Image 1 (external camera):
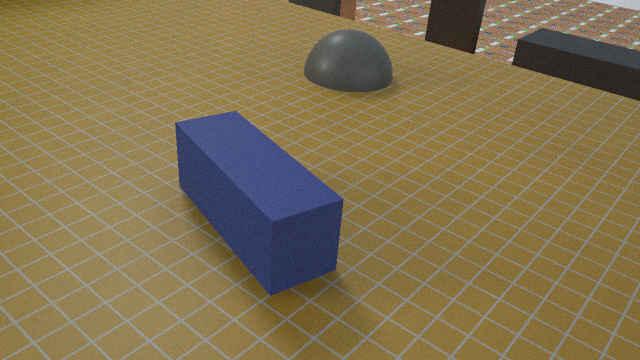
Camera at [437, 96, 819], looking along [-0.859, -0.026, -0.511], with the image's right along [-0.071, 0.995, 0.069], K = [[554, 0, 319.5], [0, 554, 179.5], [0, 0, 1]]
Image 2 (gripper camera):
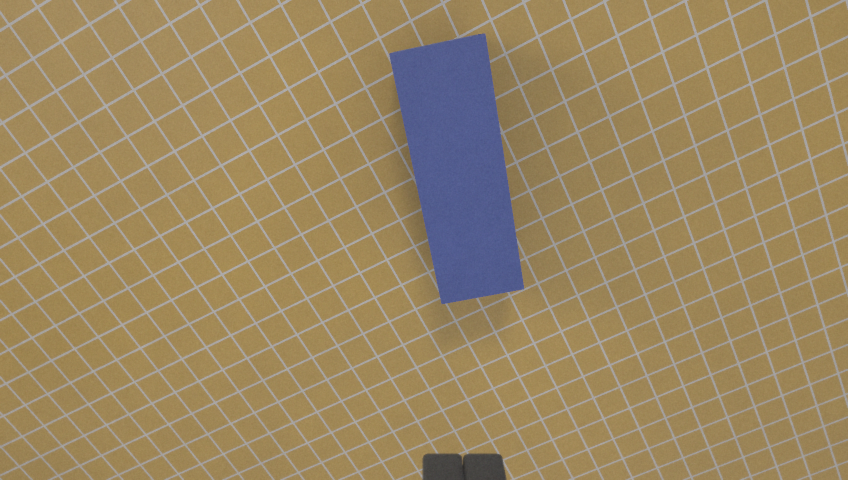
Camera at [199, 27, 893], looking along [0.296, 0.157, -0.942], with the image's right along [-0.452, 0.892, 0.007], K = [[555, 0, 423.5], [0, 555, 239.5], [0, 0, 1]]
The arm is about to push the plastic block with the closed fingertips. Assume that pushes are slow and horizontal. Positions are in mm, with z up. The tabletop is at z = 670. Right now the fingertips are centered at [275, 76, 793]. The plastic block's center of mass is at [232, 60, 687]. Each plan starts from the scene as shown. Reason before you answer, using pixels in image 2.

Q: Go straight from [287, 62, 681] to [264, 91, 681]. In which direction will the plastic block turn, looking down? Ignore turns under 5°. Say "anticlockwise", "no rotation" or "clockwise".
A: Center of mass: [458, 169]
Path: [398, 283] to [488, 266]
Looking along the push, its line passes 44 mm right of the center of mass.
Pushing on the right turns it counterclockwise.
Answer: anticlockwise

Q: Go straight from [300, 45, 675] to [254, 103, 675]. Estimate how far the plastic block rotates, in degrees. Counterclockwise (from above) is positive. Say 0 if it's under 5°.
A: Center of mass: [458, 169]
Path: [351, 284] to [521, 253]
Looking along the push, its line passes 44 mm right of the center of mass.
Pushing on the right turns it counterclockwise.
Answer: 38

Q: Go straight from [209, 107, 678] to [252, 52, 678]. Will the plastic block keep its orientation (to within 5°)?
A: Center of mass: [458, 169]
Path: [590, 165] to [415, 199]
Looking along the push, its line passes 11 mm left of the center of mass.
Pushing on the left turns it clockwise.
Answer: No.

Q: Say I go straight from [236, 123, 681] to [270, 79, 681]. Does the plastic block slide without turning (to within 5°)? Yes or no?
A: Center of mass: [458, 169]
Path: [588, 242] to [455, 267]
Looking along the push, its line passes 42 mm left of the center of mass.
Pushing on the left turns it clockwise.
Answer: No

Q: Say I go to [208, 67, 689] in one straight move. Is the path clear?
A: Path of the gripper's tip: [461, 468] to [507, 118]
Height above the table: 123 mm to 19 mm
After 106 mm, a finger hits the plastic block at [499, 140].
Answer: No
